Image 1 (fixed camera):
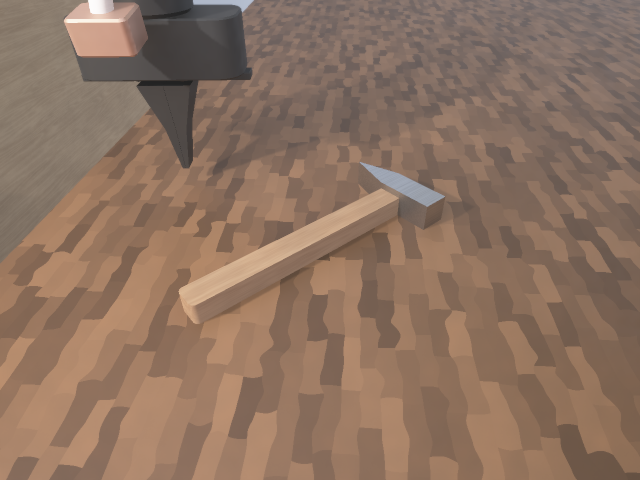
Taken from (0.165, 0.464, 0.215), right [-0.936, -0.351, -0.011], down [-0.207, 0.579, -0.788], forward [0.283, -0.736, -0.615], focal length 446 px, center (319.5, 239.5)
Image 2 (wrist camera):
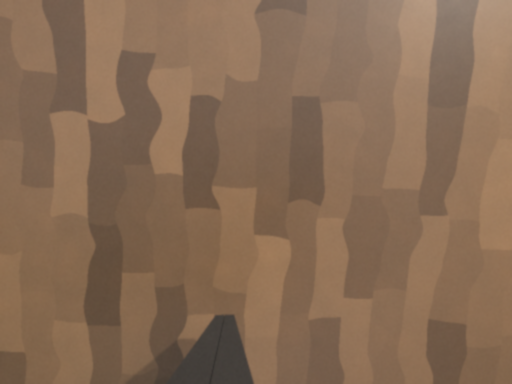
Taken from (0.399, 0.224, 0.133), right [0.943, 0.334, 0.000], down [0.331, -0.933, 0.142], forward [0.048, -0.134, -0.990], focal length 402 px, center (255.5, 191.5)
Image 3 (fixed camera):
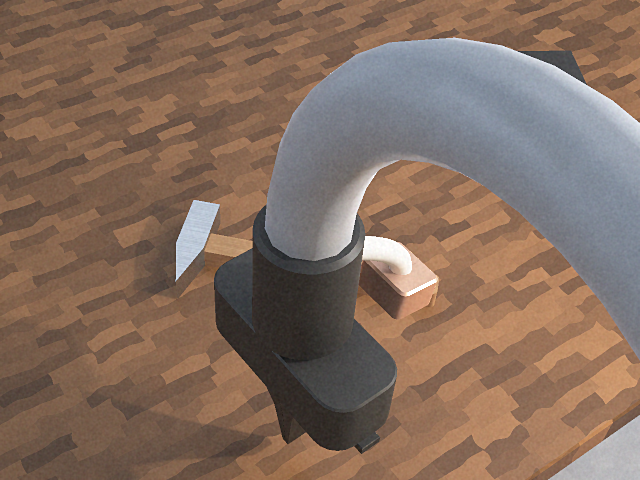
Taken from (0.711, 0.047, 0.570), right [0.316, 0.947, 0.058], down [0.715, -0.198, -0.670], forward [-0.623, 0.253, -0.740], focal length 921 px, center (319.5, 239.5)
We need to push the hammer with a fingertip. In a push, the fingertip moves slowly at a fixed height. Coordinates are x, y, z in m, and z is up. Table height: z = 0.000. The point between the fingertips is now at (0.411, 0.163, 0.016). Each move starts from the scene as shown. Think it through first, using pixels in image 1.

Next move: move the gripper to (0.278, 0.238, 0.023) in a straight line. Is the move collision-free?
Path of the gripper's tip: (188, 165) to (286, 235)
Height above the table: 0.016 m to 0.023 m
Nothing is in the way.
Answer: Yes

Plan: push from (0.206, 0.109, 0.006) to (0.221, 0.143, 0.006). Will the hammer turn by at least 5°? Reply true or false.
Center of mass: (390, 201)
Path: (418, 185) to (393, 201)
Looking along the push, its line passes 0.002 m right of the center of mass.
That leaves almost no lever to turn it.
Answer: false
